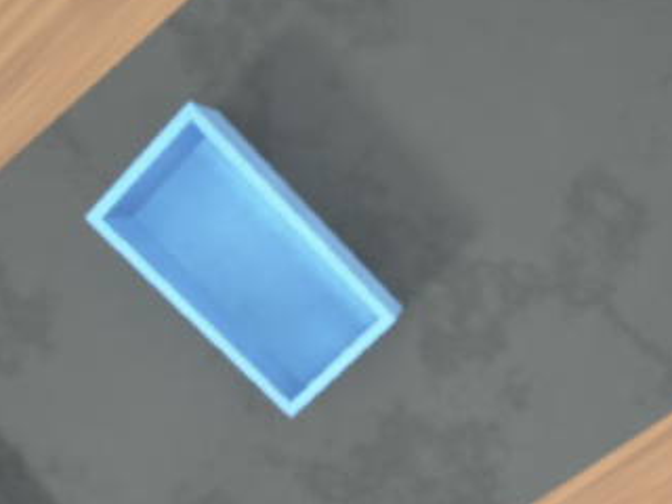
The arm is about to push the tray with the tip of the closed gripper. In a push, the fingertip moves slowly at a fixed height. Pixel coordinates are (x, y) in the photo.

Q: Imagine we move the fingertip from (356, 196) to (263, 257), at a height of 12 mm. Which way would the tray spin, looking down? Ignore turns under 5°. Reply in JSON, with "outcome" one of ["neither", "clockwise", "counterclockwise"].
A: {"outcome": "neither"}
